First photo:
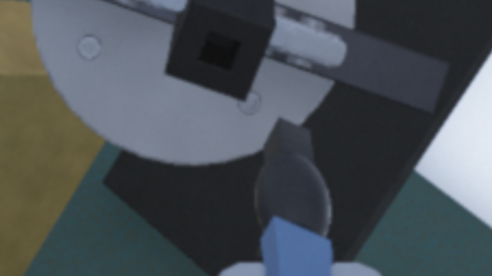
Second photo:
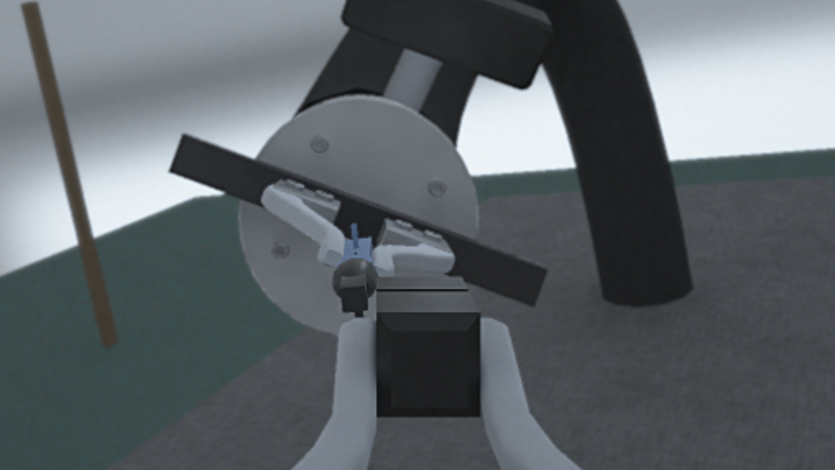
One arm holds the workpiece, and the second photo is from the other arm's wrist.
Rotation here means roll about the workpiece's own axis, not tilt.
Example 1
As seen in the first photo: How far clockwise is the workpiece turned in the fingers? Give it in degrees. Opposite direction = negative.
26.4
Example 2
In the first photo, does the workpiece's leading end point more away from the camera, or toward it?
away
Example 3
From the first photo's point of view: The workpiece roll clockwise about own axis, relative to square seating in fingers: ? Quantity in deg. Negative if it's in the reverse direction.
26.4
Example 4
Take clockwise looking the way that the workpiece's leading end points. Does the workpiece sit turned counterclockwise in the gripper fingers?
no
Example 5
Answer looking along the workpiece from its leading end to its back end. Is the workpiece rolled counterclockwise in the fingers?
yes
